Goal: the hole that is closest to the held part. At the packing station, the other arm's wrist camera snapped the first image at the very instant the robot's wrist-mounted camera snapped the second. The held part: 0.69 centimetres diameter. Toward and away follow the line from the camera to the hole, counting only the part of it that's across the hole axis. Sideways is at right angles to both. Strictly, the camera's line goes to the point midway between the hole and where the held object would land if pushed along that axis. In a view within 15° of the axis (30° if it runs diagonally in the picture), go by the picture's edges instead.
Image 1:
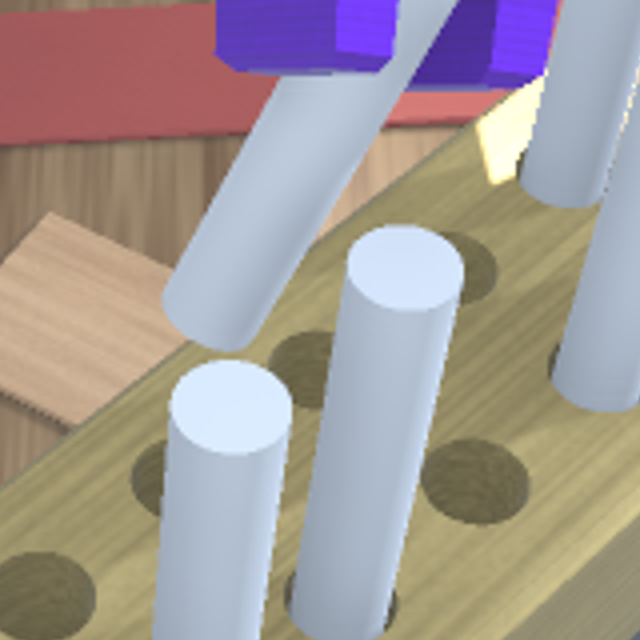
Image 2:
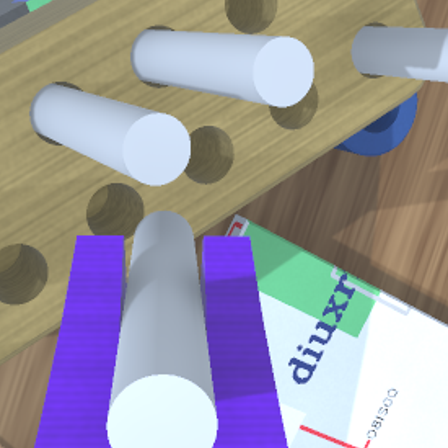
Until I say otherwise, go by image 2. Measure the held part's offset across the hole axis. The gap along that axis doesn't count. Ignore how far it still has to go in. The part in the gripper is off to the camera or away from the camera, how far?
To the camera, 0.6 mm.
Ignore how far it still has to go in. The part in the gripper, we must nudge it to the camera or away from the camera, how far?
Away from the camera, 0.6 mm.
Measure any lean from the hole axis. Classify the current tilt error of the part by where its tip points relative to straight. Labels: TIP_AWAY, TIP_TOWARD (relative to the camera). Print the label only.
TIP_AWAY
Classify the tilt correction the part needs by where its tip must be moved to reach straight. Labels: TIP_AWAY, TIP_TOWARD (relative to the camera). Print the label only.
TIP_TOWARD
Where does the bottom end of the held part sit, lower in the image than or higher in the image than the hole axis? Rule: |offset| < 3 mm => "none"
none
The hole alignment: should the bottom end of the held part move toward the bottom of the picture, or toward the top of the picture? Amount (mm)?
Down, 0.3 mm
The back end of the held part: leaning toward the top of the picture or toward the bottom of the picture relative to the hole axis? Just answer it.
Down
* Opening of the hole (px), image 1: (185, 479)
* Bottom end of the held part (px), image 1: (208, 314)
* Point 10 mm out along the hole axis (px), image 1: (193, 392)
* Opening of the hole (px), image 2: (115, 212)
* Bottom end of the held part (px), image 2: (163, 239)
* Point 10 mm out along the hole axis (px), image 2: (141, 228)
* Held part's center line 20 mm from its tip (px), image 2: (163, 289)
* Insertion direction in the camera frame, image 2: [-0.43, -0.20, 0.88]
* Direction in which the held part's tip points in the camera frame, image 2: [-0.07, -0.21, 0.98]
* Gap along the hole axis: 18.6 mm
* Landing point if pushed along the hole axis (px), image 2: (113, 209)
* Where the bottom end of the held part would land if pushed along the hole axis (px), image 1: (192, 484)
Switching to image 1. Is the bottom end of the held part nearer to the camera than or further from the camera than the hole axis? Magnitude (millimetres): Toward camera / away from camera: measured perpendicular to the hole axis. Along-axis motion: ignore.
Nearer, 0.4 mm
